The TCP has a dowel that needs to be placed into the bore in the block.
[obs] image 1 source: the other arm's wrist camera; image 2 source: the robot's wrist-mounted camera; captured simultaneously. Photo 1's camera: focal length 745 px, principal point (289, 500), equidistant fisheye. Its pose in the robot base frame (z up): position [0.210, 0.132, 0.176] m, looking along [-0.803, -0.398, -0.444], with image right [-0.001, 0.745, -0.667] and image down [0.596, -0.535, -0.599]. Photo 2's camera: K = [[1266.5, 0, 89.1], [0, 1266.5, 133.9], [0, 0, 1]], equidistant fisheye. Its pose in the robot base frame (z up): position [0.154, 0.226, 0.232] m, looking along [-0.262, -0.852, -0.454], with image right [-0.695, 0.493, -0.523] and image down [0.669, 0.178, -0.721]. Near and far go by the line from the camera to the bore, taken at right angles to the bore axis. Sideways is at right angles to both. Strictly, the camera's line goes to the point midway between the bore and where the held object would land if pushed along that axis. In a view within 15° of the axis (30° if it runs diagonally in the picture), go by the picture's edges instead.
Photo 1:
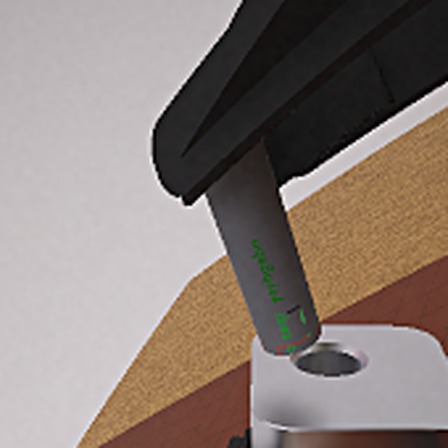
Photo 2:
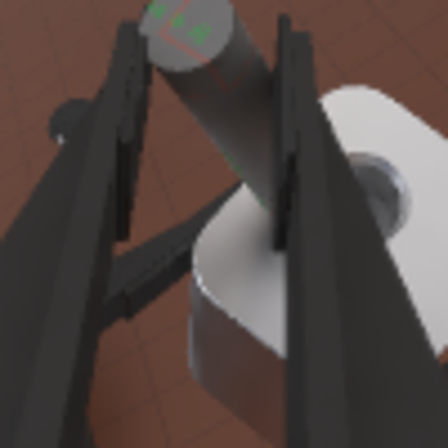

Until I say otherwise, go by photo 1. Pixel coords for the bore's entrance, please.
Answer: (329, 358)
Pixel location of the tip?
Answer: (291, 335)
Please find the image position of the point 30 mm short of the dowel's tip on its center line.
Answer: (237, 177)
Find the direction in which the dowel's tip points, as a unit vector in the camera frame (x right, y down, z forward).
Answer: [0.26, 0.63, 0.73]
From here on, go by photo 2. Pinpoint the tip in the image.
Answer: (293, 183)
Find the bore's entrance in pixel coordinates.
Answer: (361, 198)
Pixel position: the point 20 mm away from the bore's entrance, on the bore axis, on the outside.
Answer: (383, 139)
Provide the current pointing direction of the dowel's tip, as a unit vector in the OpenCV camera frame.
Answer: [0.39, 0.41, 0.82]
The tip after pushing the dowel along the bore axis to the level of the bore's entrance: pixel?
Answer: (288, 205)
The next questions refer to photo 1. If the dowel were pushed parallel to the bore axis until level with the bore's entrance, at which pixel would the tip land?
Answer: (290, 377)
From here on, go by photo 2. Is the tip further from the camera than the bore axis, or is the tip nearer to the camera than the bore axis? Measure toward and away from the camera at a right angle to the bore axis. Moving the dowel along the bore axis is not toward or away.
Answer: nearer
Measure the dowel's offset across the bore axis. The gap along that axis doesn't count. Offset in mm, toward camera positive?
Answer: 4.1 mm
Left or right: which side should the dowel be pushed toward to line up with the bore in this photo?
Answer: right
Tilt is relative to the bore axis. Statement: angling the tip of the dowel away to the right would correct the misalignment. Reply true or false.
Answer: false
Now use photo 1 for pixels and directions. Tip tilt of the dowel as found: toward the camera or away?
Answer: As found, the tip is tilted 13° away from the camera.
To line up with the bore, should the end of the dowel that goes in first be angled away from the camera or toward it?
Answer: toward
